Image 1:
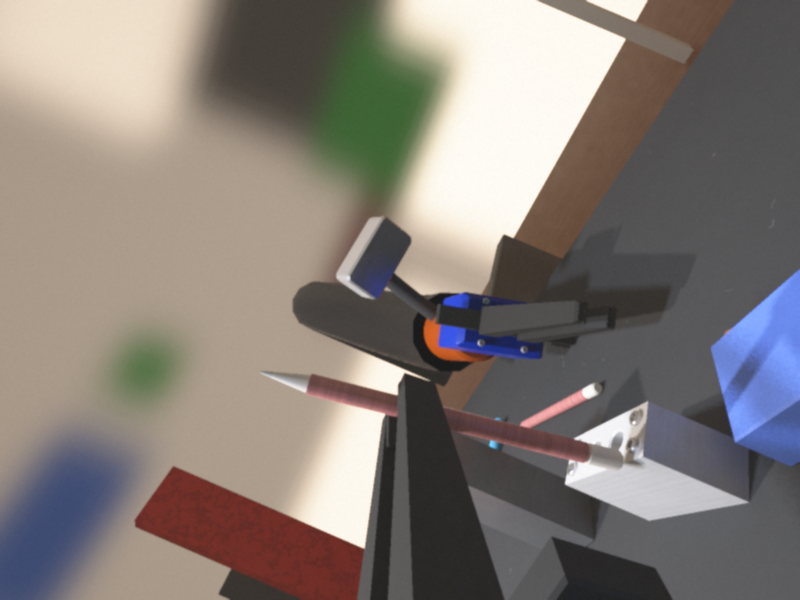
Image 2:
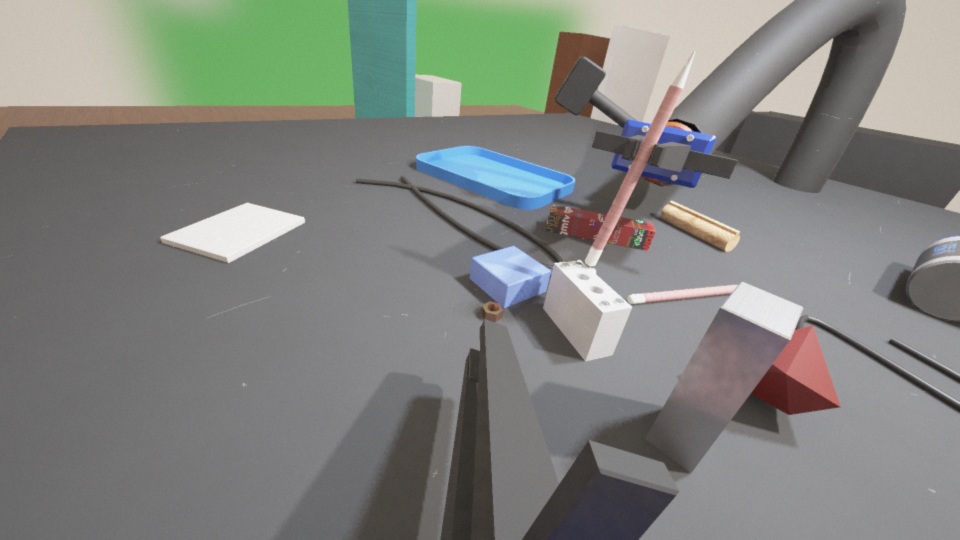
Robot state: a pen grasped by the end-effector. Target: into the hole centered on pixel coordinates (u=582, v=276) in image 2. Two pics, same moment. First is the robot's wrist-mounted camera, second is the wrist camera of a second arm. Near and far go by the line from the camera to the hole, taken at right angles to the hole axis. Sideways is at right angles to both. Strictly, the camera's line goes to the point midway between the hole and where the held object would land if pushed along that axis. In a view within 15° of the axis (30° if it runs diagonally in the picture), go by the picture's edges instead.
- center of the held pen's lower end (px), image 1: (619, 461)
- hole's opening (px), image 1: (615, 441)
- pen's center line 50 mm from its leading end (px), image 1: (480, 426)
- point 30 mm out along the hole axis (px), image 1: (541, 409)
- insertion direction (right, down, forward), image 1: [0.92, 0.40, 0.00]
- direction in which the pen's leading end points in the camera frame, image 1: [0.97, 0.25, 0.04]
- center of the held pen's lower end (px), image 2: (589, 263)
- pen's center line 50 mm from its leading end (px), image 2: (623, 194)
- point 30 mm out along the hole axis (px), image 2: (595, 234)
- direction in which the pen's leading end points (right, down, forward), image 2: [-0.26, 0.83, 0.50]
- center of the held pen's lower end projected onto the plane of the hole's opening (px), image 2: (588, 267)
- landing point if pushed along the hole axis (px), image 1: (626, 464)

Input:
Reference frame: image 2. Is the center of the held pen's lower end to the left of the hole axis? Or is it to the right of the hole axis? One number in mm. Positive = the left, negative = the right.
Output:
-1.9

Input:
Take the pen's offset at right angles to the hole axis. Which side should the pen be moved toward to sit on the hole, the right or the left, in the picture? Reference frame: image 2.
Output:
left

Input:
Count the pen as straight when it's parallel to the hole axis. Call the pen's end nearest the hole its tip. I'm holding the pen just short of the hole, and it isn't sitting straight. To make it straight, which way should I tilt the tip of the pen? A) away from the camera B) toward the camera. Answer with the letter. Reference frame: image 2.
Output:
A

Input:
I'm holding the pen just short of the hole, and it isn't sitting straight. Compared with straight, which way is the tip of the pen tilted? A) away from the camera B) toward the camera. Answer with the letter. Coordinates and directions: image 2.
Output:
B

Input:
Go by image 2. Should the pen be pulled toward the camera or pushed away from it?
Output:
pulled

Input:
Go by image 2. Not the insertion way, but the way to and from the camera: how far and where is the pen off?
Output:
14.0 mm too far from the camera

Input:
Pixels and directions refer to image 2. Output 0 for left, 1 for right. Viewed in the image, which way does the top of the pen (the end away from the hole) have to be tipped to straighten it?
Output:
0

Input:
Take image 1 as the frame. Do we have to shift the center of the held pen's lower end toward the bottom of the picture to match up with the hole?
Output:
no
